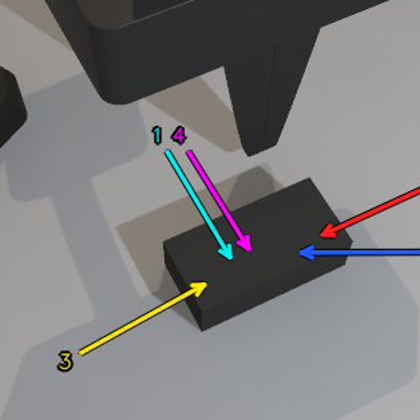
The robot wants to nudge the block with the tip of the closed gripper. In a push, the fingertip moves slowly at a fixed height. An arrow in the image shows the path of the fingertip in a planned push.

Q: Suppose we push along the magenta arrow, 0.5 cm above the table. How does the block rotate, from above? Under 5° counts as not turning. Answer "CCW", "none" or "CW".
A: none
